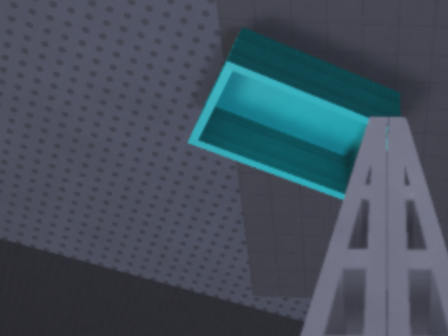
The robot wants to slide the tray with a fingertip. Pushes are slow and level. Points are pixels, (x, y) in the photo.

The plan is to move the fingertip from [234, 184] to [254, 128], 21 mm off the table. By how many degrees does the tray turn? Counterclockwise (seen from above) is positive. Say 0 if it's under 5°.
-23
